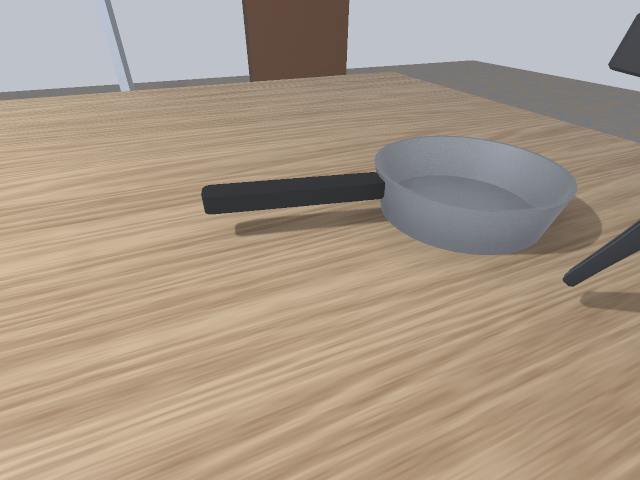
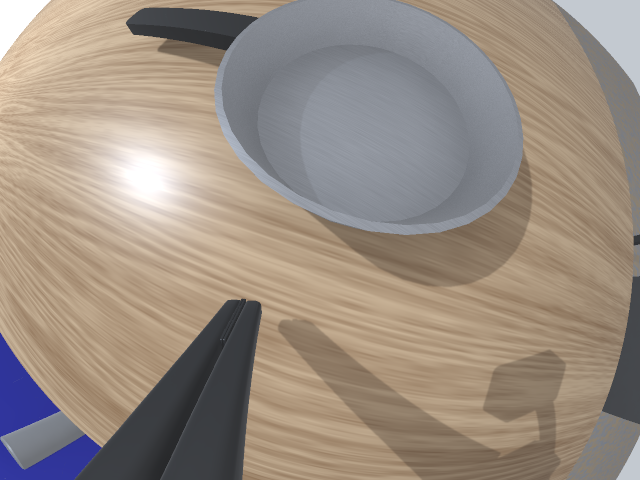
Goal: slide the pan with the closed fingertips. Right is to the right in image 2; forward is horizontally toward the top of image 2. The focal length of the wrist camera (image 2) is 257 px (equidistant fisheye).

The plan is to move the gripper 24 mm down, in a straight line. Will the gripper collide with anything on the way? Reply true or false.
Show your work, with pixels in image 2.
Path of the gripper's tip: (244, 305) to (257, 301)
Height above the table: 20 mm to -4 mm
After 20 mm, a finger hits the table at (254, 307).
Answer: true

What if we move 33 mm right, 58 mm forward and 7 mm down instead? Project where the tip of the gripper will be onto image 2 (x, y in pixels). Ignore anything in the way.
(321, 179)

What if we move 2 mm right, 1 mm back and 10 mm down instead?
(255, 305)
